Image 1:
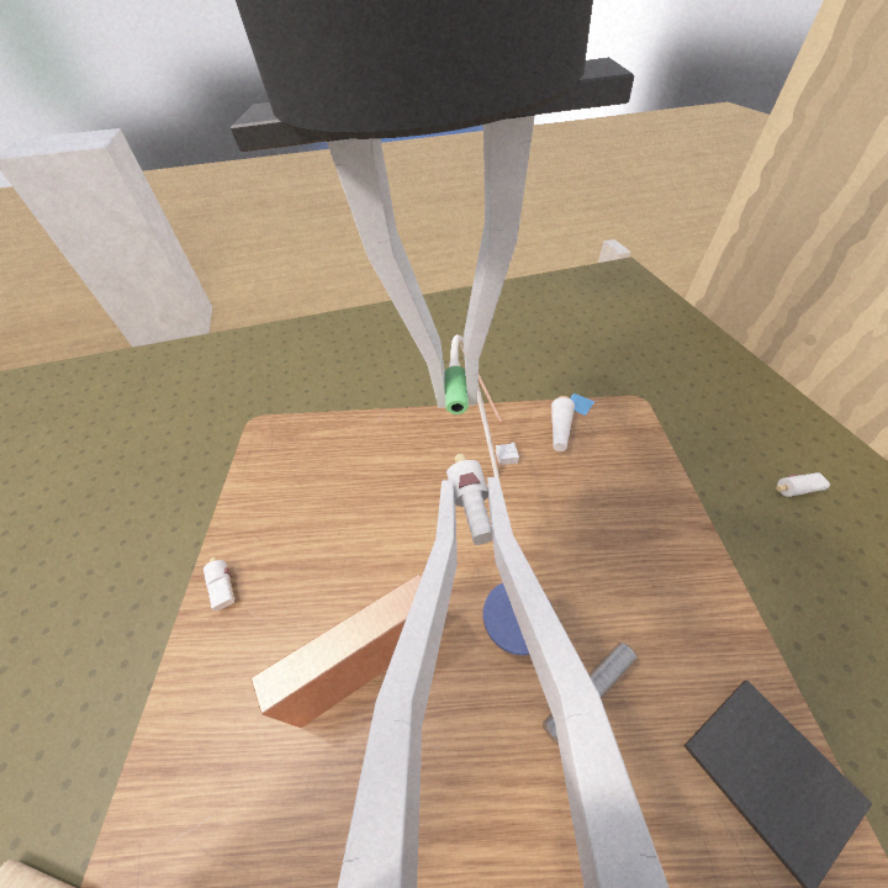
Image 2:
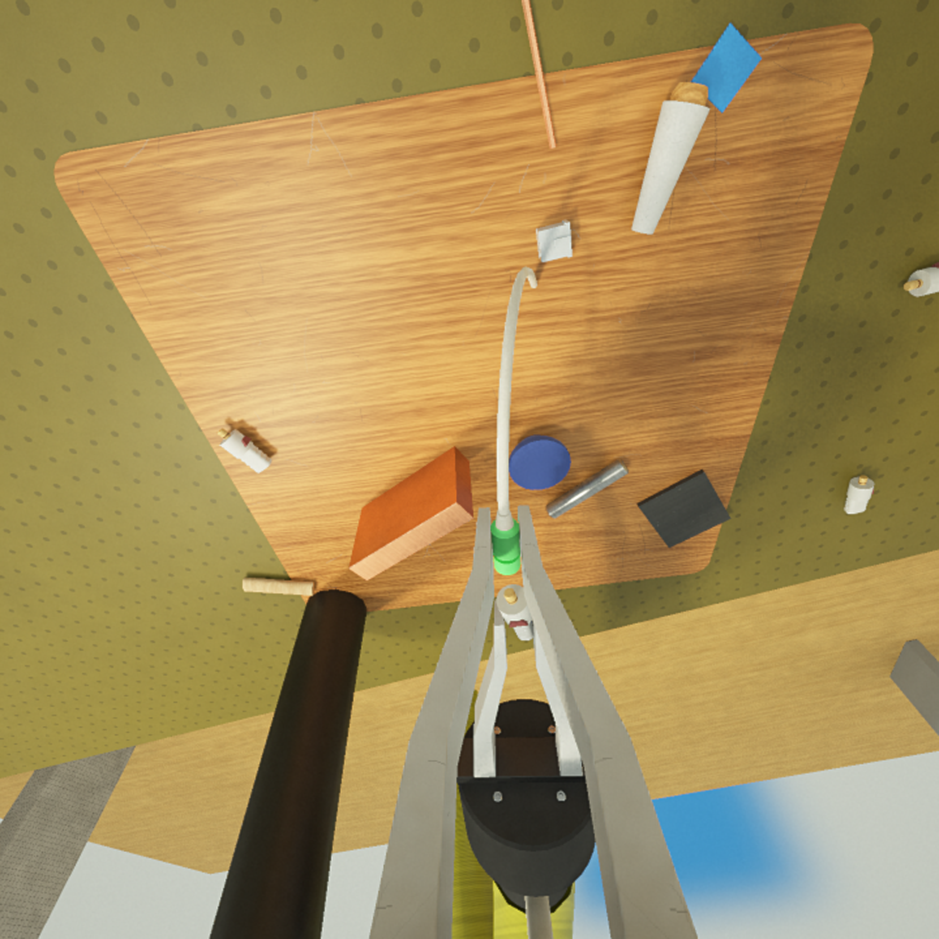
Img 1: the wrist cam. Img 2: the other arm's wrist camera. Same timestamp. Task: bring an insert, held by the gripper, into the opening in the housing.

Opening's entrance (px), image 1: (457, 407)
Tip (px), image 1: (459, 456)
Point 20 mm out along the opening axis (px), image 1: (459, 443)
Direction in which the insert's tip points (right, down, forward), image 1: [-0.22, -0.83, 0.51]
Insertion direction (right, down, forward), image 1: [-0.03, -0.81, 0.59]
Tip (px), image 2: (508, 592)
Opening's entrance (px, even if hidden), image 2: (507, 564)
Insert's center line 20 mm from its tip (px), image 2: (518, 612)
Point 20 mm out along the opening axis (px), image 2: (509, 593)
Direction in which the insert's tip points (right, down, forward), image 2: [-0.29, -0.66, -0.70]
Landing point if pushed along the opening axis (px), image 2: (506, 558)
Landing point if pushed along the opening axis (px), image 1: (457, 412)
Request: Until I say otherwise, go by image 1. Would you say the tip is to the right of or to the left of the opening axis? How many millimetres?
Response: 0 mm
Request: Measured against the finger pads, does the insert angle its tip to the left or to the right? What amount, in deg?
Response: 10.9° left
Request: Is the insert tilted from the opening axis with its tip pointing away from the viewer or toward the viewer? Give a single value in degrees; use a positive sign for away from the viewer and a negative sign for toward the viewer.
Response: -4.9
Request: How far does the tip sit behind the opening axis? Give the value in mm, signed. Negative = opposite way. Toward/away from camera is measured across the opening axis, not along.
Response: +3
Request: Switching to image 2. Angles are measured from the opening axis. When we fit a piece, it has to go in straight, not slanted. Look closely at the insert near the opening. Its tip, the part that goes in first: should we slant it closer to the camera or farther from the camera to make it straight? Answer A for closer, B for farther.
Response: B
